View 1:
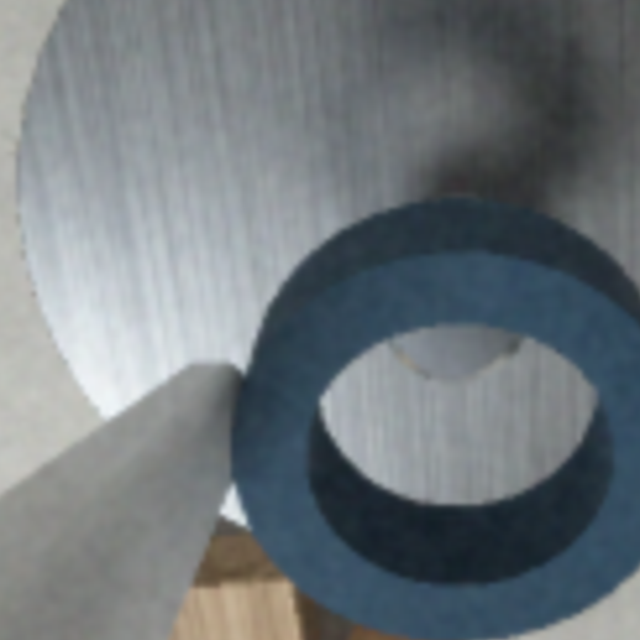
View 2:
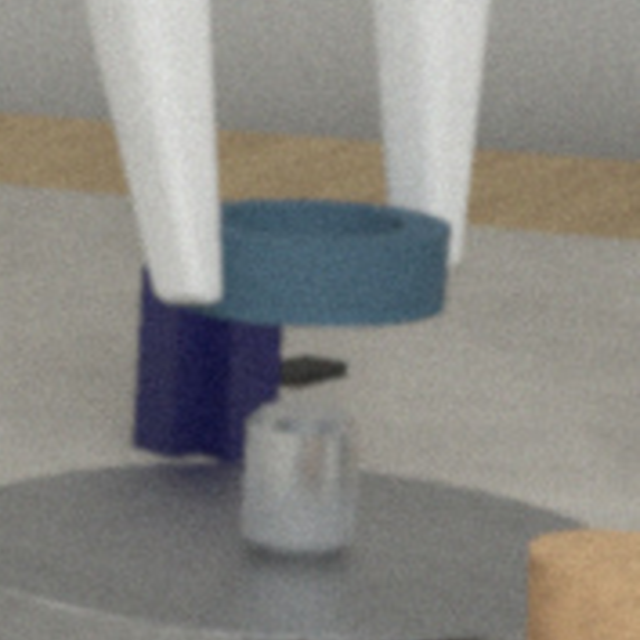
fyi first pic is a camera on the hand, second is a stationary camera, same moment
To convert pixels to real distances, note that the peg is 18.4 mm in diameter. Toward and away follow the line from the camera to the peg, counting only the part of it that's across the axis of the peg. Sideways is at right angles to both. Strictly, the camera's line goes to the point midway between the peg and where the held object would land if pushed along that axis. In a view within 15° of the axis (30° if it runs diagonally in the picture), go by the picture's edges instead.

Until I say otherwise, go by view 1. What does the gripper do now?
It's lined up and straight, so slide it straight on.
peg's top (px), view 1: (454, 325)
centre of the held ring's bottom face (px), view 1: (458, 389)
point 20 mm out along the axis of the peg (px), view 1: (454, 407)
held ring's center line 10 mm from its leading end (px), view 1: (459, 438)
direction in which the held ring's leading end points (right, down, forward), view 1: [-0.02, -0.38, 0.92]
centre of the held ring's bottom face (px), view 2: (306, 301)
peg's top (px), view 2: (304, 411)
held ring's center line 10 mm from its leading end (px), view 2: (310, 245)
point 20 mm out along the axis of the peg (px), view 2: (312, 299)
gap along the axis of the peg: 19.2 mm
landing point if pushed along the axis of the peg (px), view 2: (299, 409)
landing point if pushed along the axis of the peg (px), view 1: (457, 311)
